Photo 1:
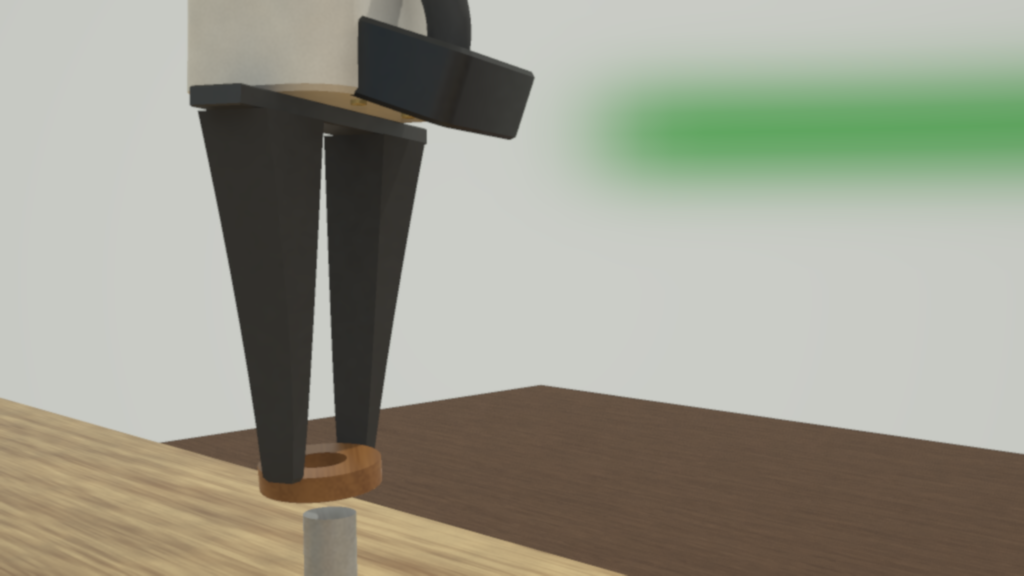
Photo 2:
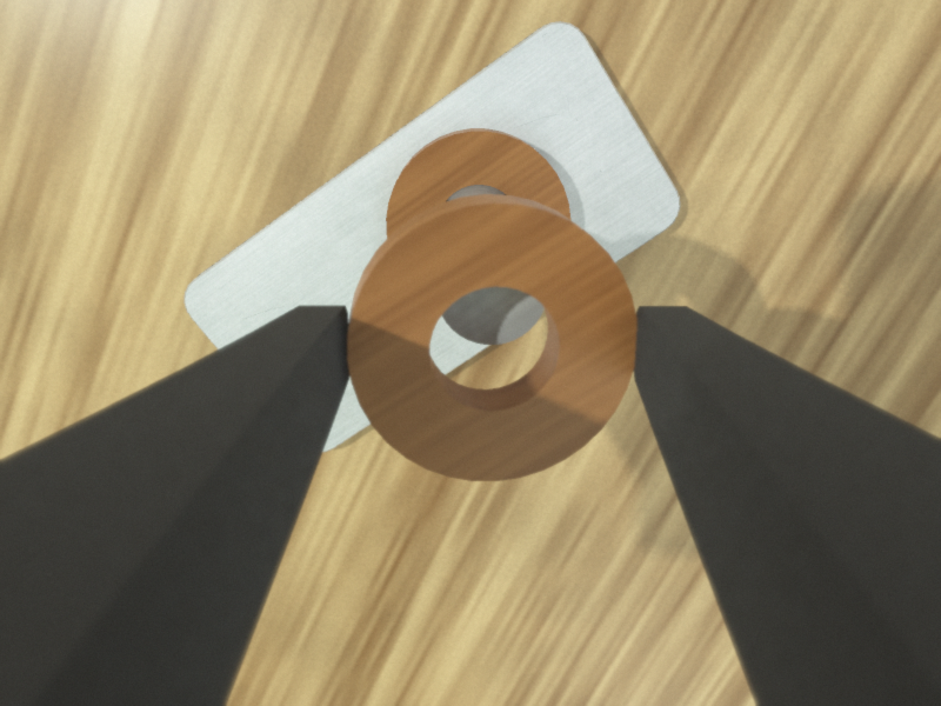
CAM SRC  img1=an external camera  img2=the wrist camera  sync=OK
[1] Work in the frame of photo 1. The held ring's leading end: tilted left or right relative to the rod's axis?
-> Right
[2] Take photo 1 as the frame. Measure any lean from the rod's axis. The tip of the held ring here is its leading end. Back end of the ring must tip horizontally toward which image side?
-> Right
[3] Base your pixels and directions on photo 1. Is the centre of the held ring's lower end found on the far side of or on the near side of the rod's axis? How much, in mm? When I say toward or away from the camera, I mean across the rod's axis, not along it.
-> 2.8 mm to the far side
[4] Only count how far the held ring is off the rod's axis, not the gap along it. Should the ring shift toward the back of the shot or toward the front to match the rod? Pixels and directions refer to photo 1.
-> Toward the front
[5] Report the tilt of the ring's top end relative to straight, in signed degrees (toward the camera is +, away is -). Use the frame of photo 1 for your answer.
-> +4°
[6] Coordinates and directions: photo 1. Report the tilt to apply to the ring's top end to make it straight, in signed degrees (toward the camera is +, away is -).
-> -4°
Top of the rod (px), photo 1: (329, 512)
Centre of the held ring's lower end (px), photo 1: (321, 484)
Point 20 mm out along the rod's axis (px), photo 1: (328, 451)
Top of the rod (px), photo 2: (491, 291)
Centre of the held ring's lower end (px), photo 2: (487, 332)
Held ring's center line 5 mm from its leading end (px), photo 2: (492, 343)
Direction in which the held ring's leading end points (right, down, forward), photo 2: [-0.11, -0.33, 0.94]
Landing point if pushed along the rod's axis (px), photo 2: (484, 314)
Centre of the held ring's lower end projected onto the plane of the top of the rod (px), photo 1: (321, 511)
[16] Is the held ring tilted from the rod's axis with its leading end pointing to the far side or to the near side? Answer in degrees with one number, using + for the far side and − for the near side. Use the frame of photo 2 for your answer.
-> -1
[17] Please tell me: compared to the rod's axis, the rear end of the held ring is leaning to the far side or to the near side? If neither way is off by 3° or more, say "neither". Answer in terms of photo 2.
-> neither
